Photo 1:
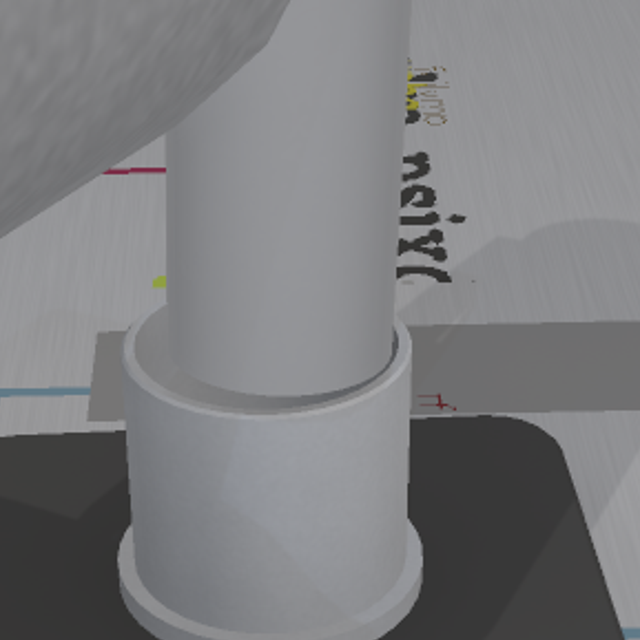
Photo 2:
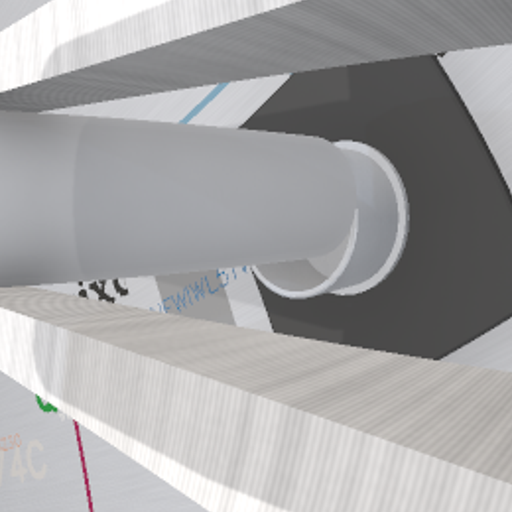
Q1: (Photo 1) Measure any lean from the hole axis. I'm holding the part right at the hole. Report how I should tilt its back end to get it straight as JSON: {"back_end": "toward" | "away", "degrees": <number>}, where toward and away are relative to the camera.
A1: {"back_end": "toward", "degrees": 4.0}
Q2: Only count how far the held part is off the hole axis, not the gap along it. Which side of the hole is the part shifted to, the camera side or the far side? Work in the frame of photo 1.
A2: The camera side, 7.8 mm.
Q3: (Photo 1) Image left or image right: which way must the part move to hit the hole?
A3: Image left
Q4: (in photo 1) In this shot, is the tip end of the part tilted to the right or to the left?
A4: It's tilted to the left.
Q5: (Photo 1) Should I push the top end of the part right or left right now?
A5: Left
